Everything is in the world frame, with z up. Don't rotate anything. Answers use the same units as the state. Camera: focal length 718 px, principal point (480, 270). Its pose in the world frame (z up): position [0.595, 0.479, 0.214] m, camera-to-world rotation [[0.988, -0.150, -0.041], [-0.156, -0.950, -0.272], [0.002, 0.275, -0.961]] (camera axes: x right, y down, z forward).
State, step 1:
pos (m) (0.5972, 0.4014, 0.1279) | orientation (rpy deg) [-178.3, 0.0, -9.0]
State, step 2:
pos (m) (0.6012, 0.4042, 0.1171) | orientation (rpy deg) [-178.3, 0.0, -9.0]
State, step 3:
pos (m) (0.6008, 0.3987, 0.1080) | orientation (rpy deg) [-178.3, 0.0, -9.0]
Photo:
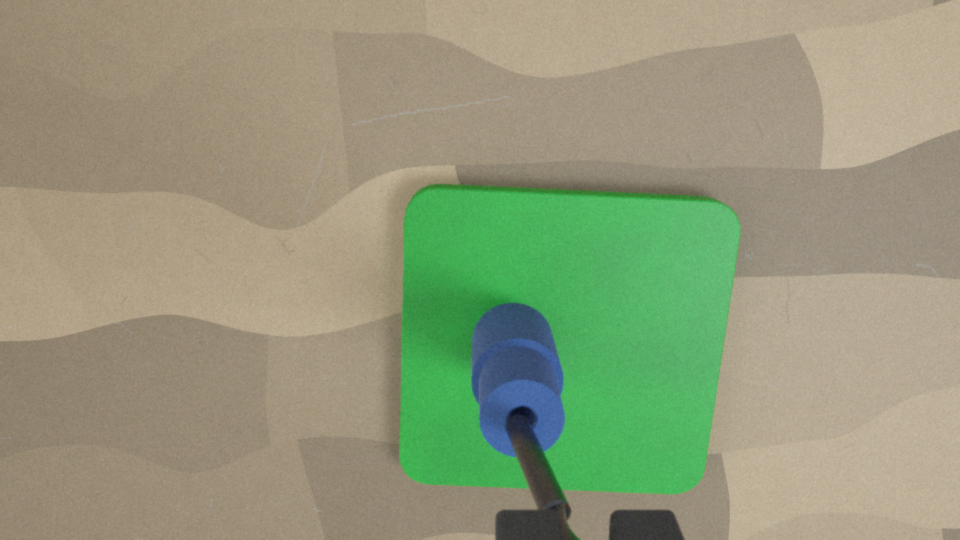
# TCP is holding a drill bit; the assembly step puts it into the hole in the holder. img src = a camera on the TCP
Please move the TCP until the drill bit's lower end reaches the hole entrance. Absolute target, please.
(0.6021, 0.3996, 0.1075)

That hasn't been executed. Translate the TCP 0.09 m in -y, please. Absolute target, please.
(0.6008, 0.3087, 0.1080)
